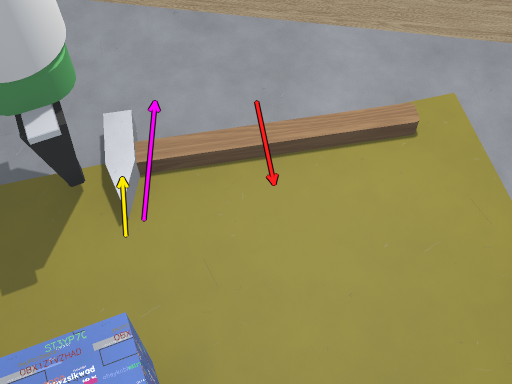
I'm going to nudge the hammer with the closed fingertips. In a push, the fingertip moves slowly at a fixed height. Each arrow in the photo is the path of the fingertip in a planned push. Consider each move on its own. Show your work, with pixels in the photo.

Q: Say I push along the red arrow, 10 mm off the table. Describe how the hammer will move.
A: Center of mass: (145, 152)
Path: (256, 102) to (274, 183)
Looking along the push, its line passes 95 mm left of the center of mass.
Pushing on the left turns it clockwise.
Answer: It slides, and turns clockwise by about 30° (seen from above).

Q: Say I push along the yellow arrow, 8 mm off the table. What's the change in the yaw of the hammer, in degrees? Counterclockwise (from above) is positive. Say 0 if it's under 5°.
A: Center of mass: (145, 152)
Path: (125, 235) to (122, 178)
Looking along the push, its line passes 20 mm left of the center of mass.
Pushing on the left turns it clockwise.
Answer: -17
